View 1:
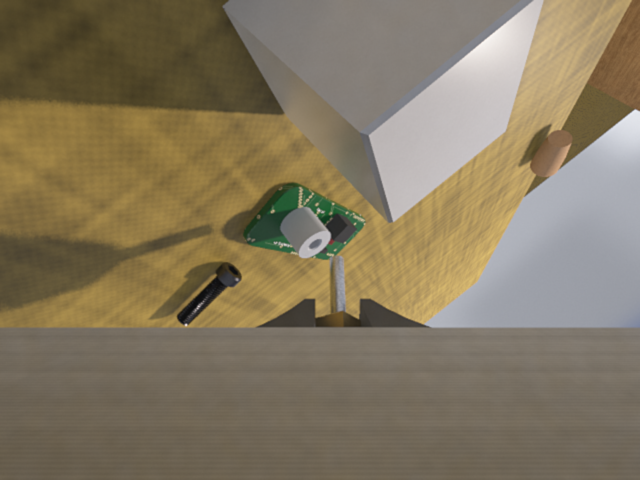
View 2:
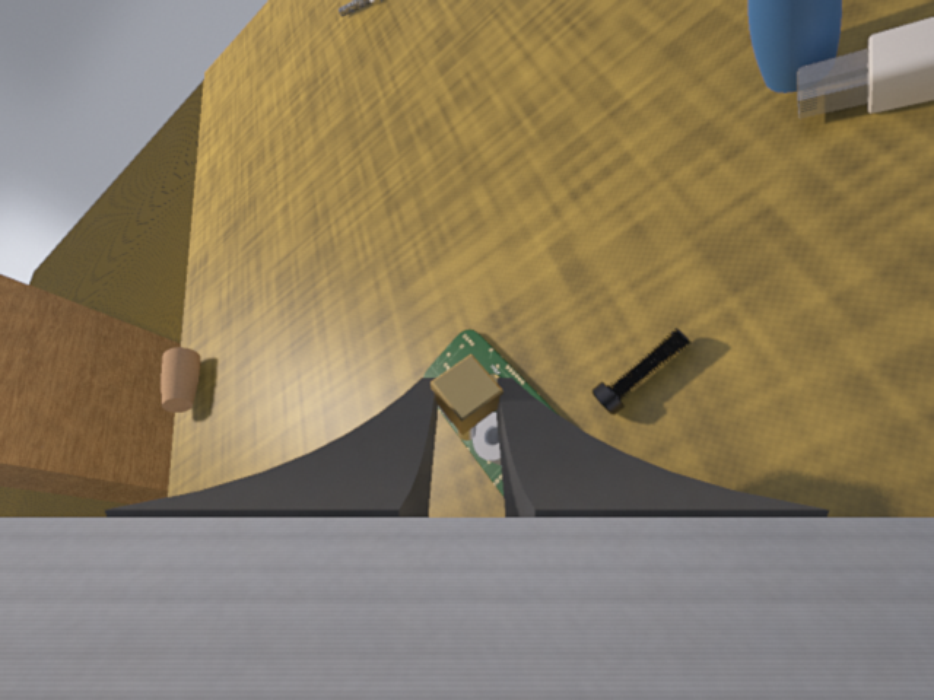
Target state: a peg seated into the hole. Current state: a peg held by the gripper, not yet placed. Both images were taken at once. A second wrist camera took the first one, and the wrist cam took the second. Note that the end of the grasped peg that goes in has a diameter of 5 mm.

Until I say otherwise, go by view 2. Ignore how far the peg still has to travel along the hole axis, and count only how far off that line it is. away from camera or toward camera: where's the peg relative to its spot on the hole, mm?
away from camera, 2 mm

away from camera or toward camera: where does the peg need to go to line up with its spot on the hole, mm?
toward camera, 2 mm

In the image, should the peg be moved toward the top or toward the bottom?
Top

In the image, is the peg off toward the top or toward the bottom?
Bottom

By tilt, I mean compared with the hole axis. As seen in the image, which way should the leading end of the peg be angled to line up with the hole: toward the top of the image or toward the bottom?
top

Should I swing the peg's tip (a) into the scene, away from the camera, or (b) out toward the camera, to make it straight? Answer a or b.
b
